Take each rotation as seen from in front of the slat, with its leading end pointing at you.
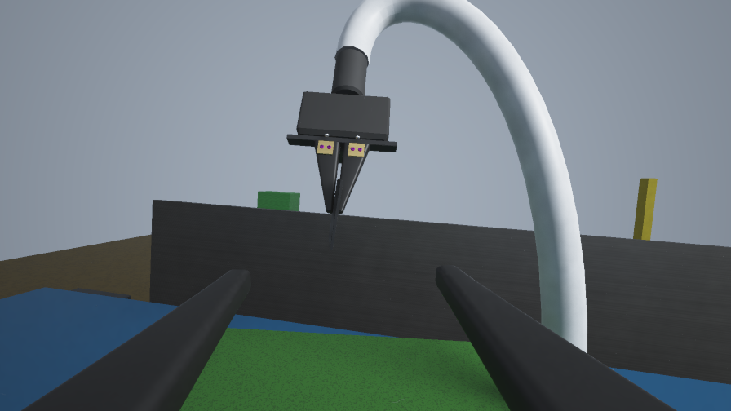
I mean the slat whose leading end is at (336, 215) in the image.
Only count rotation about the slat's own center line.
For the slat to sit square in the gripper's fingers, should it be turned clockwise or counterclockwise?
Counterclockwise

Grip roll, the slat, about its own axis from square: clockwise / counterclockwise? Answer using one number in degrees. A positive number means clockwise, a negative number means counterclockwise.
+5
